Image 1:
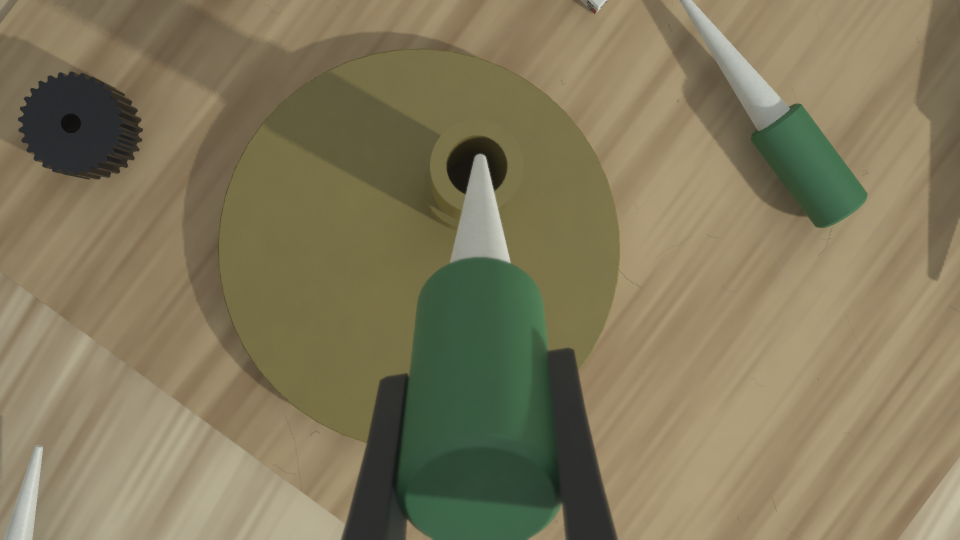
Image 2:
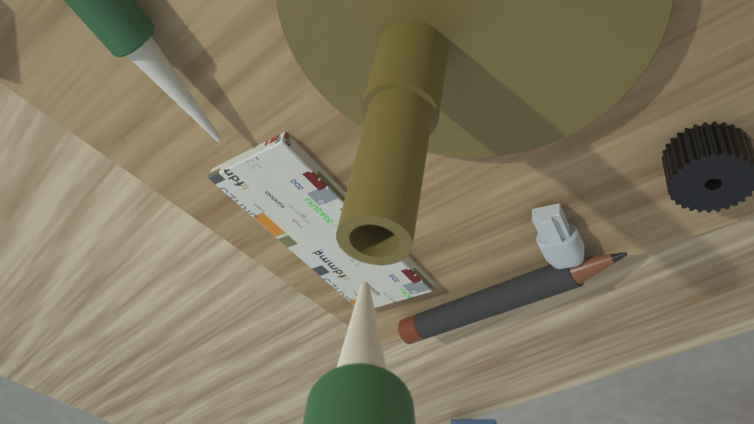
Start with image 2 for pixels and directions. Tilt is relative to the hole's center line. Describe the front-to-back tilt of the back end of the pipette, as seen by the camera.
Leaning toward the camera

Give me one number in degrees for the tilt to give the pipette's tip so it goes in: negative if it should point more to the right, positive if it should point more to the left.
-4°

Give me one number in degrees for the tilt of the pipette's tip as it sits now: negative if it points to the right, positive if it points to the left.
+4°
